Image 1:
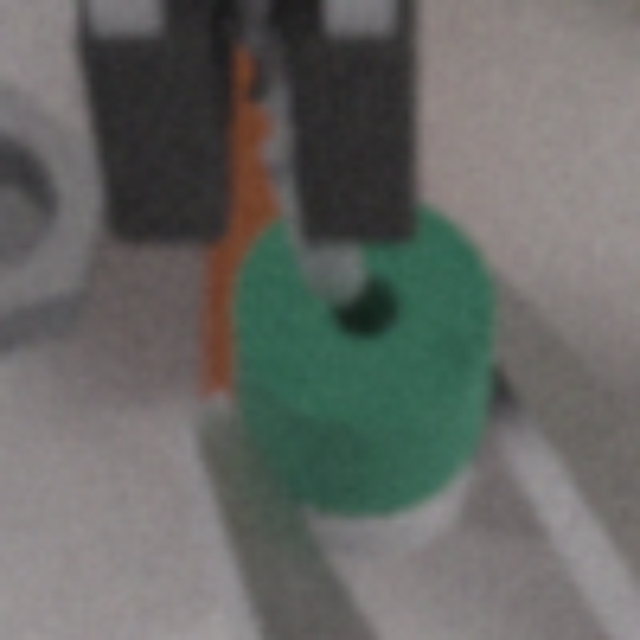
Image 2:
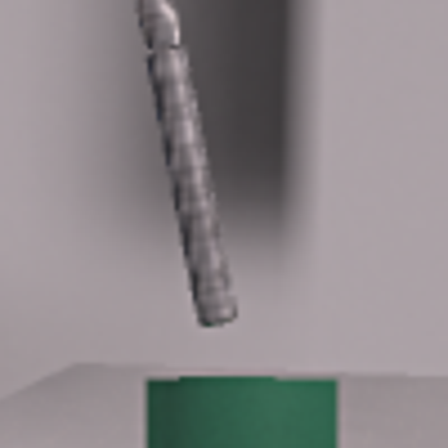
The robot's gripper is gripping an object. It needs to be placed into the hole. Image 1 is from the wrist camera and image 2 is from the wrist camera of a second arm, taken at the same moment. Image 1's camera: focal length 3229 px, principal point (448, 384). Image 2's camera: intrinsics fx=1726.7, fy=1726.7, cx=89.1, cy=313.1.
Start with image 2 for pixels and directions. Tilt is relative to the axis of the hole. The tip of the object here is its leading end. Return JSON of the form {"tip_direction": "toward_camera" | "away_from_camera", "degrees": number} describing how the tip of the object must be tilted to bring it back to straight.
{"tip_direction": "toward_camera", "degrees": 7}
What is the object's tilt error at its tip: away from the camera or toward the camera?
The tip is off by 7° away from the camera.
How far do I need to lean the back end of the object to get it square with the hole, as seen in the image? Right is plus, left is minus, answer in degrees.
11°
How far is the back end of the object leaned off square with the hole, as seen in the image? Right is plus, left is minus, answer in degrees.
-11°
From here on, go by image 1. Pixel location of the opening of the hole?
(364, 305)
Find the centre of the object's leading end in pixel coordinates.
(335, 278)
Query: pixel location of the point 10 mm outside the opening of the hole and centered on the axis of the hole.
(367, 233)
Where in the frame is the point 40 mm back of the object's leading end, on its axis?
(271, 72)
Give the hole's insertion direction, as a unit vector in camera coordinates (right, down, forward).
[-0.04, 0.44, 0.90]
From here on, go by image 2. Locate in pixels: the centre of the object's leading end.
(218, 323)
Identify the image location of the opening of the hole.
(240, 379)
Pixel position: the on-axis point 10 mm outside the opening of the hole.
(240, 272)
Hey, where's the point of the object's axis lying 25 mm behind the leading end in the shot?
(167, 61)
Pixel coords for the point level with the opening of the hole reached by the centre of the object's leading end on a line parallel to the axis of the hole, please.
(218, 379)
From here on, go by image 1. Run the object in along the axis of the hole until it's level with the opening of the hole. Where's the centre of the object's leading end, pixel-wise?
(335, 315)
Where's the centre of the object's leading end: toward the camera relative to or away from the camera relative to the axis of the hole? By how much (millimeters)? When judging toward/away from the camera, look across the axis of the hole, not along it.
toward, 0.8 mm
